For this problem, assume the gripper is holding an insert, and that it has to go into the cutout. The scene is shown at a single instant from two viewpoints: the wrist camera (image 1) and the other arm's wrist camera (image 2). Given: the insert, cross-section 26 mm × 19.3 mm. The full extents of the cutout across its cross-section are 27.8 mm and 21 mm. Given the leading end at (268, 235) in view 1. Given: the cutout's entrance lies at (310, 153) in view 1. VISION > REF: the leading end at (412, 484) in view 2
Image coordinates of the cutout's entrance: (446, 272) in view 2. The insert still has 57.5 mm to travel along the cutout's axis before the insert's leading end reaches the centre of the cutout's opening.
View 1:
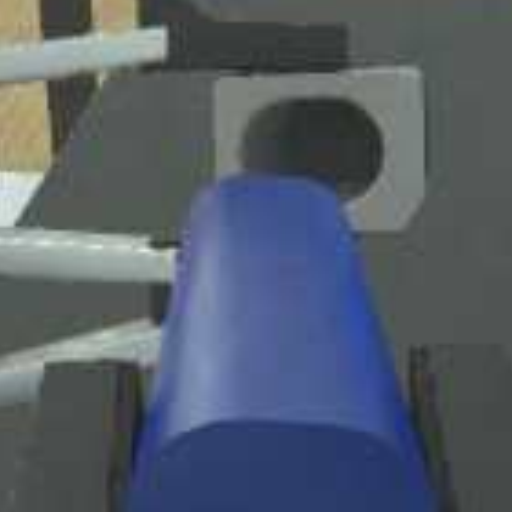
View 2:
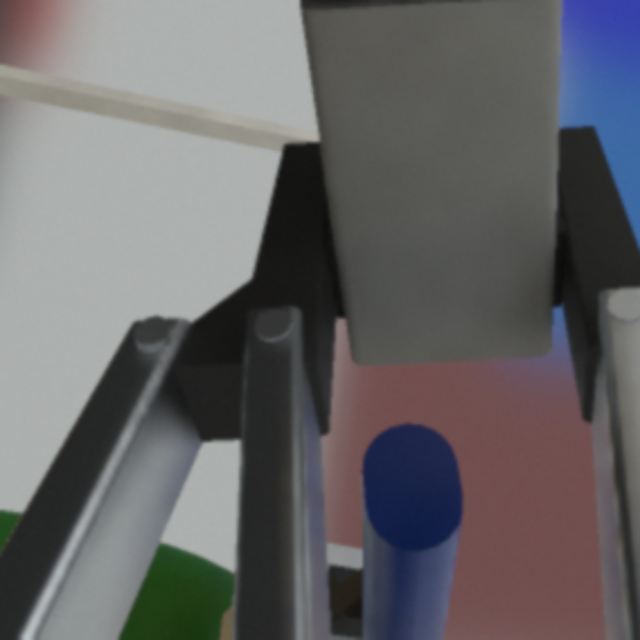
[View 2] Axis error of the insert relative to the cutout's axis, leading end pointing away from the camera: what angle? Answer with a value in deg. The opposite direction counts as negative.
-9
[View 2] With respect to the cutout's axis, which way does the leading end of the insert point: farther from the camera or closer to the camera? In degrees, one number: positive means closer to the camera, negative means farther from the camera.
9
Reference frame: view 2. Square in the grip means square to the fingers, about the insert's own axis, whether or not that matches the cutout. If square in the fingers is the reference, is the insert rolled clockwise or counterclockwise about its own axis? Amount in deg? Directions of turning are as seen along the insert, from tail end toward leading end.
clockwise, 6°
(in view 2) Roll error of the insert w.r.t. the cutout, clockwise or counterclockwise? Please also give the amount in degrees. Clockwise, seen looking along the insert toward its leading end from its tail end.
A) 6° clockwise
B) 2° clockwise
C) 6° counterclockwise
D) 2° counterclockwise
A
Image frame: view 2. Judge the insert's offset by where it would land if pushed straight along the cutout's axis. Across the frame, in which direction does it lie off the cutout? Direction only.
left
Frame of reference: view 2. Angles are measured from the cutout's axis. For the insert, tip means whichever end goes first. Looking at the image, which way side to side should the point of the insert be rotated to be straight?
Left
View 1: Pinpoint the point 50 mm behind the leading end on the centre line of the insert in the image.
(271, 314)
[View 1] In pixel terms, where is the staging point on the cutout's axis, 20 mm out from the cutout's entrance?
(297, 160)
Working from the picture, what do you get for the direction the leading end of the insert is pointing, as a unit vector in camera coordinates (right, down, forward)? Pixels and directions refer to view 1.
[0.02, -0.21, 0.98]
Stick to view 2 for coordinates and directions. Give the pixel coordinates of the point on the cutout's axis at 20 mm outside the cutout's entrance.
(451, 354)
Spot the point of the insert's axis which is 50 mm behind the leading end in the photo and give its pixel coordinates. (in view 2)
(405, 581)
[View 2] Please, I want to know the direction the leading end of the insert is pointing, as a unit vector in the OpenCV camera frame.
[0.03, -0.73, -0.69]
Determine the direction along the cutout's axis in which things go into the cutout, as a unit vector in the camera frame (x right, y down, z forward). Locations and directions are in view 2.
[-0.06, -0.82, -0.57]
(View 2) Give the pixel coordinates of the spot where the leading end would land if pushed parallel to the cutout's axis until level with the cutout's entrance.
(390, 276)
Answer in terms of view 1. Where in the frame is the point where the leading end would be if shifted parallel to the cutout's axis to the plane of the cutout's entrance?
(311, 201)
